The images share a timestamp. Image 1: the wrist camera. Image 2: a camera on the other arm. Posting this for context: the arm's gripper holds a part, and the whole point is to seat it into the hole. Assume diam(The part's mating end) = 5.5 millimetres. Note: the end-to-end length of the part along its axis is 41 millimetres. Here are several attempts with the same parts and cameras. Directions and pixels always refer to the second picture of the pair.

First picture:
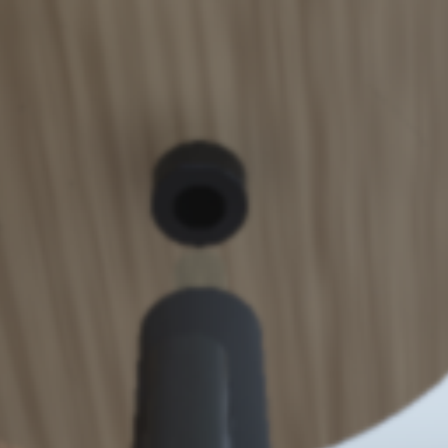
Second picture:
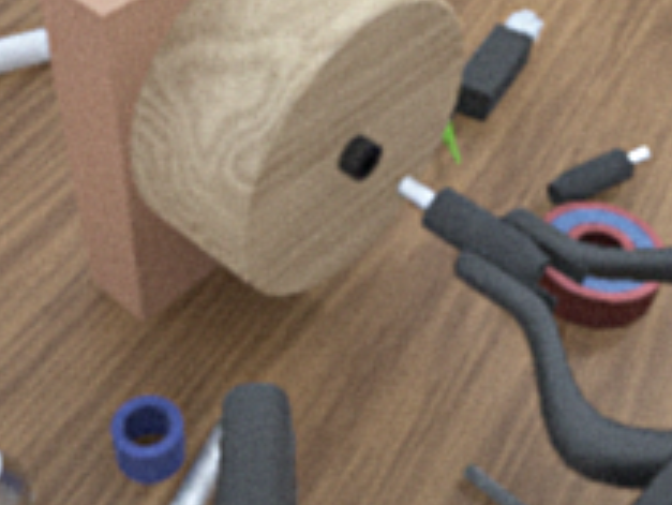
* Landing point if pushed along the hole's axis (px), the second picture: [368, 163]
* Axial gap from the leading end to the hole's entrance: 11 mm

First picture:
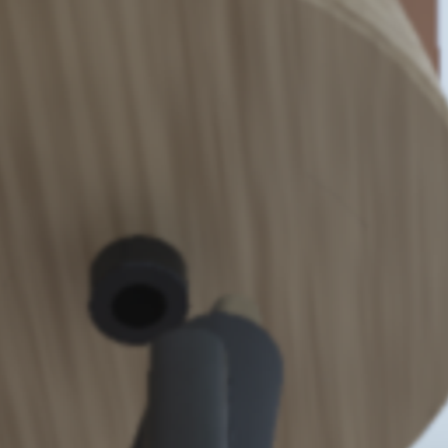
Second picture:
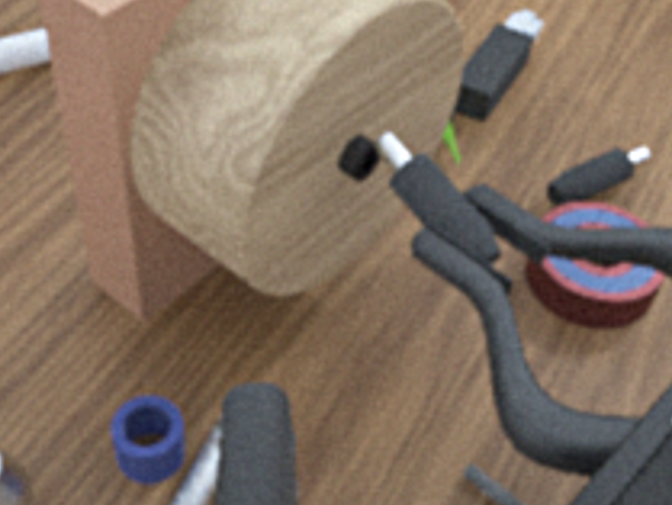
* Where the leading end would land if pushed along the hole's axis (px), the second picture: [371, 132]
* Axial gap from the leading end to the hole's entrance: 3 mm

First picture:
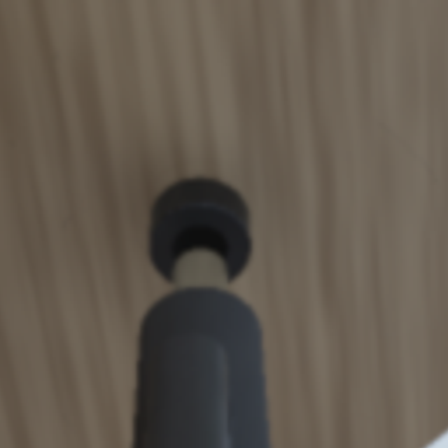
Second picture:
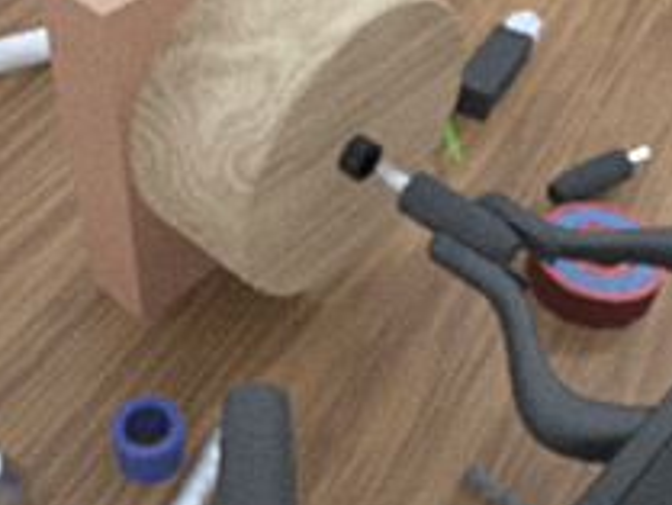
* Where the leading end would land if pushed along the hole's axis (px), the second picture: [368, 163]
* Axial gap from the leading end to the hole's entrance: 3 mm
